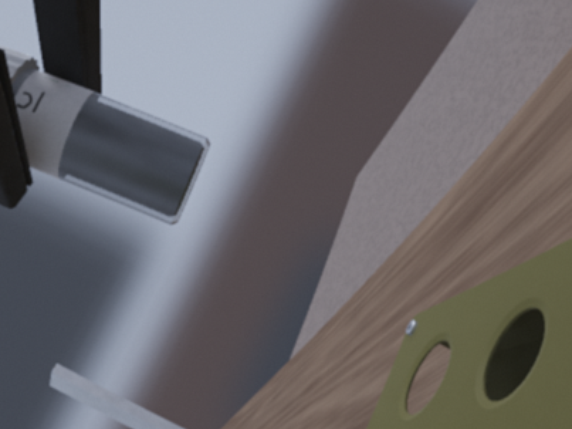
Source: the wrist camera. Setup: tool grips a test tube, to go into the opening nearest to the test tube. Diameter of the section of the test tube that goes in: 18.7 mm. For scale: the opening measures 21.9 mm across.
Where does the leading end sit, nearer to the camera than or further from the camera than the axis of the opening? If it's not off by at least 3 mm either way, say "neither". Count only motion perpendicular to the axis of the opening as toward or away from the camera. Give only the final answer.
neither

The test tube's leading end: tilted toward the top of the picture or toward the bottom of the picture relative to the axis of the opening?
up

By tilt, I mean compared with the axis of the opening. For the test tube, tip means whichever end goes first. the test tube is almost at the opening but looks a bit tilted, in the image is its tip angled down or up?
its tip is angled up.
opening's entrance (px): (510, 352)
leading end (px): (194, 183)
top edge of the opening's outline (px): (534, 306)
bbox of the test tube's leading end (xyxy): [177, 144, 210, 222]
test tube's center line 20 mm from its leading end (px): (100, 145)
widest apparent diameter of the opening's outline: 104 px
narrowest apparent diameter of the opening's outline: 44 px
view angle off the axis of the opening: 64°
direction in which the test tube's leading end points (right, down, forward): [0.92, 0.39, -0.03]
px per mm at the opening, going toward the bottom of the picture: 4.7
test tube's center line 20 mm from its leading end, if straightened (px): (103, 139)
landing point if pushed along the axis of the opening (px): (512, 352)
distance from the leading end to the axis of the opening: 1 mm
